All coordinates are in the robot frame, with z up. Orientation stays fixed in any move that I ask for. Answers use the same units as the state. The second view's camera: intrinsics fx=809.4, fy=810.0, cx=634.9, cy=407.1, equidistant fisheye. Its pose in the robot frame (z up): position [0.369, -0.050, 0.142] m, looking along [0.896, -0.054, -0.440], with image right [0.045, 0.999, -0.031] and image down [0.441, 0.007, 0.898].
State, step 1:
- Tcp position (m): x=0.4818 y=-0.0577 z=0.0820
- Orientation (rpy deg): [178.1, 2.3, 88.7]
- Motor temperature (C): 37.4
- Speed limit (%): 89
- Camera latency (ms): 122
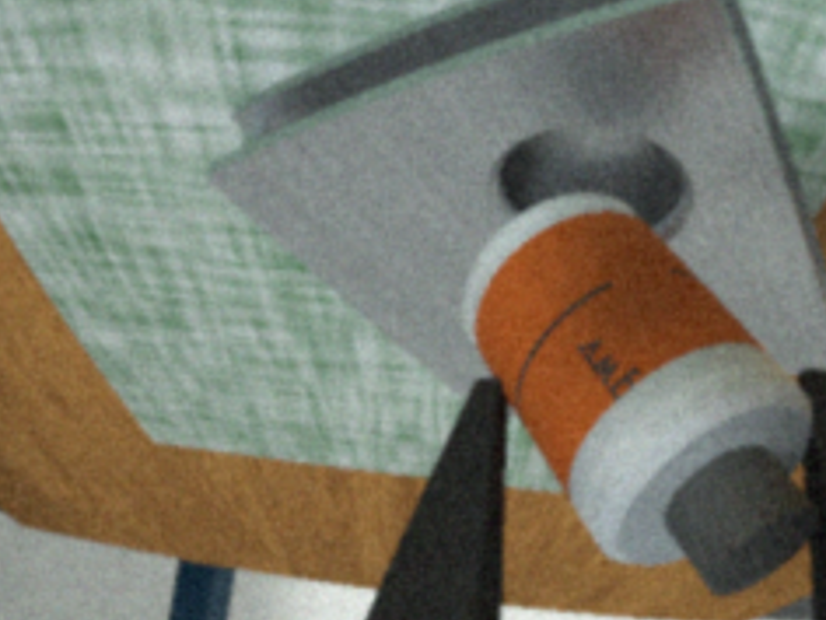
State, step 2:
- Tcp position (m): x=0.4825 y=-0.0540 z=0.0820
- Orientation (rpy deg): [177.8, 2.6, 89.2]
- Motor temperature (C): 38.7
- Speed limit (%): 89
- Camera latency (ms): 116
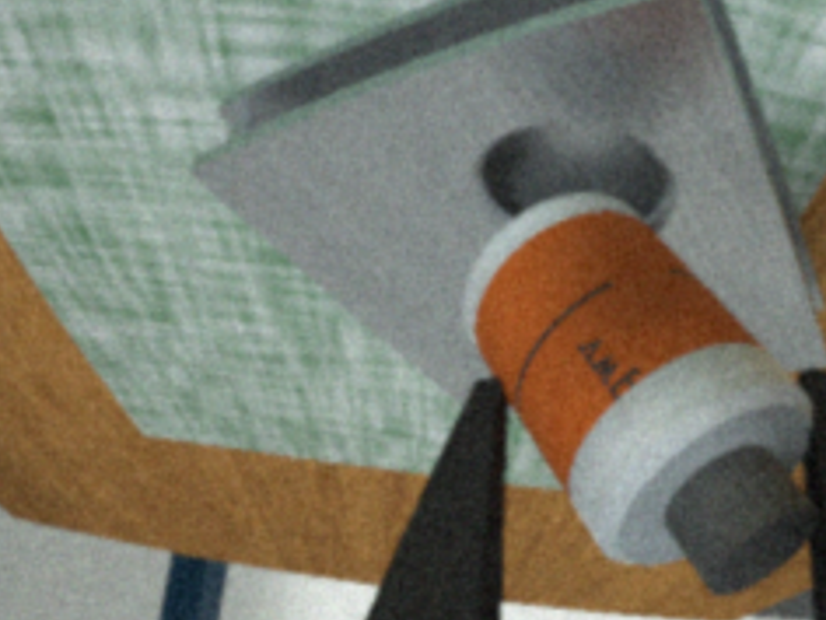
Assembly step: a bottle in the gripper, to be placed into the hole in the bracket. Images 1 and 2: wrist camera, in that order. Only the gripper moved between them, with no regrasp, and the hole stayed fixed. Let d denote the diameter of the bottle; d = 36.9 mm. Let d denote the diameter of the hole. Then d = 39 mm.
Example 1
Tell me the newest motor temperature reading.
38.7 C
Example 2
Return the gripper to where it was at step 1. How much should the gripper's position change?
x=-0.0007 y=-0.0037 z=0.0000
